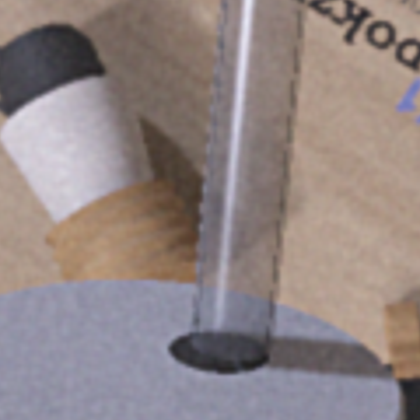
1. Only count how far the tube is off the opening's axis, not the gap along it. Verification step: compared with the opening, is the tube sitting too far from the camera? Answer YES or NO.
YES

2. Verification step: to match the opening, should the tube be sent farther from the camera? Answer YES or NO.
NO

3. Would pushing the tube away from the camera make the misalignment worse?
Yes

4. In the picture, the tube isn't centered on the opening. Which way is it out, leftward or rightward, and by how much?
Rightward, 0.9 mm

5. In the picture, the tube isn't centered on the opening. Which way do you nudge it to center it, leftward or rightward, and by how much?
Leftward, 0.9 mm

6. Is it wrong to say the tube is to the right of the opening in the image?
No
